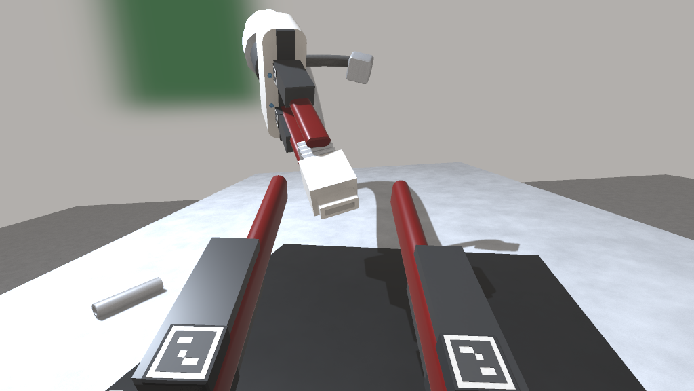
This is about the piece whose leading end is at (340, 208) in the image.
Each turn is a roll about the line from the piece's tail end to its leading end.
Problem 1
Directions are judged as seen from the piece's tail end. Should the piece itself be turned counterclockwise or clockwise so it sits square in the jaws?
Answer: counterclockwise
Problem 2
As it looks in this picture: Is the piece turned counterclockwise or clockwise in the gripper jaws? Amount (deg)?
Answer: counterclockwise, 10°
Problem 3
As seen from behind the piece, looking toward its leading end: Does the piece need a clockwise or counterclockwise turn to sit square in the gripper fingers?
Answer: counterclockwise
